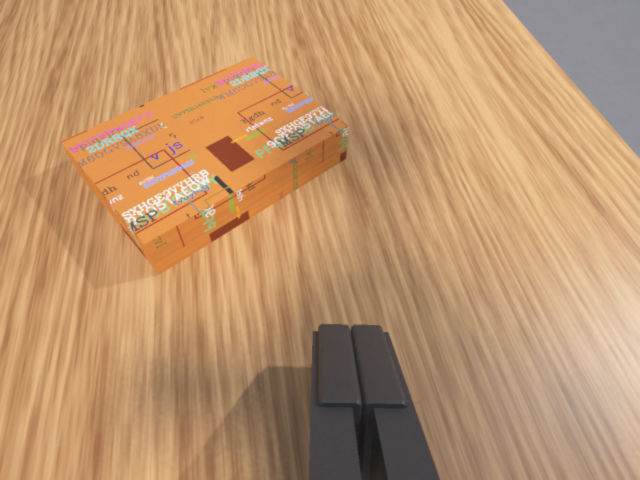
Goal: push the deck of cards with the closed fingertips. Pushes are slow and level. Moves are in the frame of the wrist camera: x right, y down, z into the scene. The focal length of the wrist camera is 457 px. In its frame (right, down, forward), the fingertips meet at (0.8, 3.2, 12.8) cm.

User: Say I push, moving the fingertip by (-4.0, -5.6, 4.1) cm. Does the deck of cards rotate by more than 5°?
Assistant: No.

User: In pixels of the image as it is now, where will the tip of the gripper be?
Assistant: (233, 175)

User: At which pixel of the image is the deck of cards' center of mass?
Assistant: (212, 150)
